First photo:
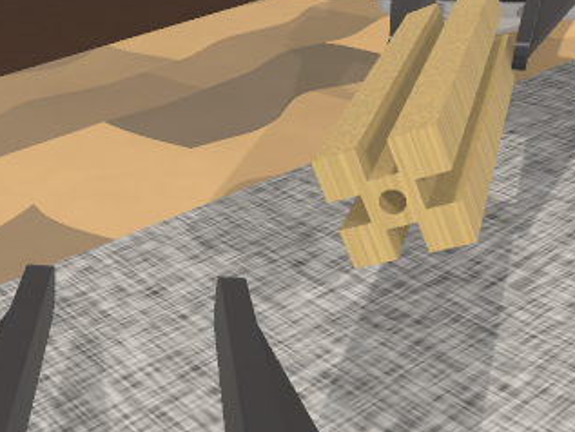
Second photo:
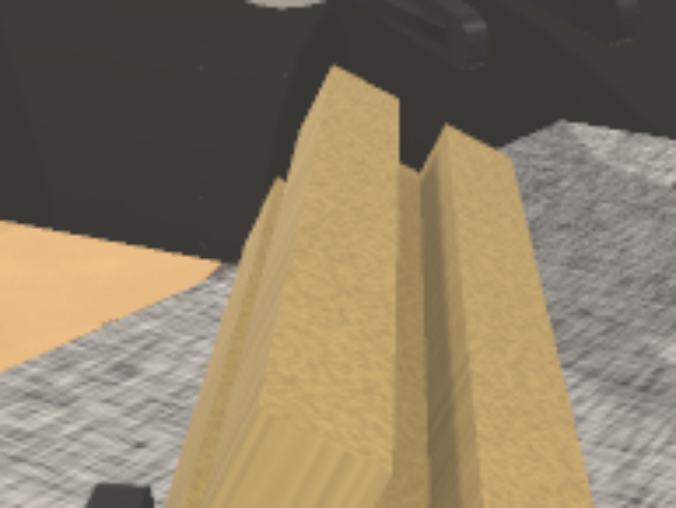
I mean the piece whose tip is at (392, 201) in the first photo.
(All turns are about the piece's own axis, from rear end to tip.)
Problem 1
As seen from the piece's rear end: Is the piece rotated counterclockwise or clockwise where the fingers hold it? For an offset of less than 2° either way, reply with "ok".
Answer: clockwise
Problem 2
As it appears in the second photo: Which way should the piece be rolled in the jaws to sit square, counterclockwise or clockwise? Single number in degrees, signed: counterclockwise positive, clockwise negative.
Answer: +24
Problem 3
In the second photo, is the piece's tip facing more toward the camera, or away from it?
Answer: away
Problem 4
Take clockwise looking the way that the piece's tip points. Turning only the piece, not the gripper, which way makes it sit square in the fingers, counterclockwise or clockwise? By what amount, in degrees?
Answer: 24° counterclockwise
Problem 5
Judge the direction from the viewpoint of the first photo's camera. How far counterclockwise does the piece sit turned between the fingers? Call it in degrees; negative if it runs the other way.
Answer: +24
